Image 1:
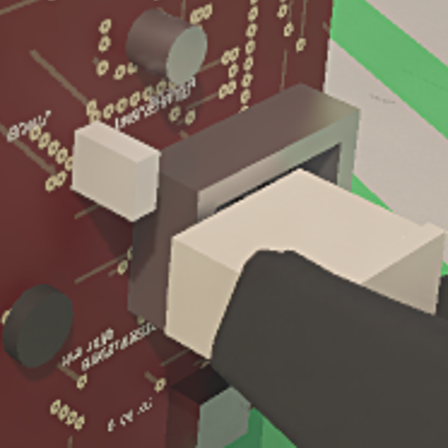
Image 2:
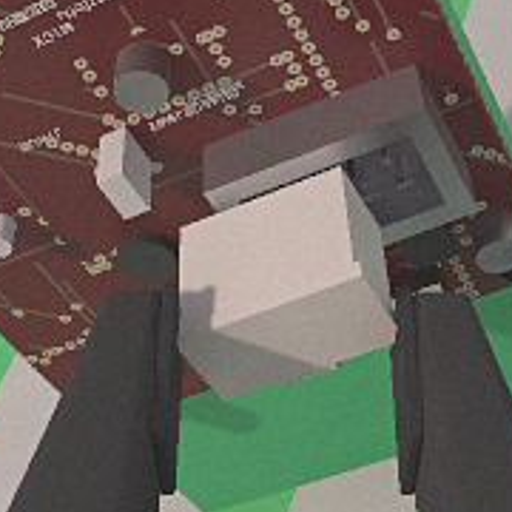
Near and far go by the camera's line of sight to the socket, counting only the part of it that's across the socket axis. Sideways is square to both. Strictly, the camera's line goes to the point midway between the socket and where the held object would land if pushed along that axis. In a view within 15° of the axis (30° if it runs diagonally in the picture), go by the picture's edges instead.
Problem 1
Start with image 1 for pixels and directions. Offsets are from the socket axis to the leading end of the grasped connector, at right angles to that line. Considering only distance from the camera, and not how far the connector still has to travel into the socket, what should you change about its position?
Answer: Move it farther from the camera
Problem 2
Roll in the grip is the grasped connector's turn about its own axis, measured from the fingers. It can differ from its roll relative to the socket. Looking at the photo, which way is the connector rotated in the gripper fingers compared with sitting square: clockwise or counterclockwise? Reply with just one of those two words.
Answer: counterclockwise
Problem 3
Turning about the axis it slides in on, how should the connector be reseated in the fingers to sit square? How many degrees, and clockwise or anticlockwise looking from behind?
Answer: 26 degrees clockwise
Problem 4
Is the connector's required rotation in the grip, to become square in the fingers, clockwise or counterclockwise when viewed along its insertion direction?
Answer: Clockwise
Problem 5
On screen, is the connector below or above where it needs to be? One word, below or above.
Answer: below
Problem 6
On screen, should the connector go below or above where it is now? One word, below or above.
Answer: above
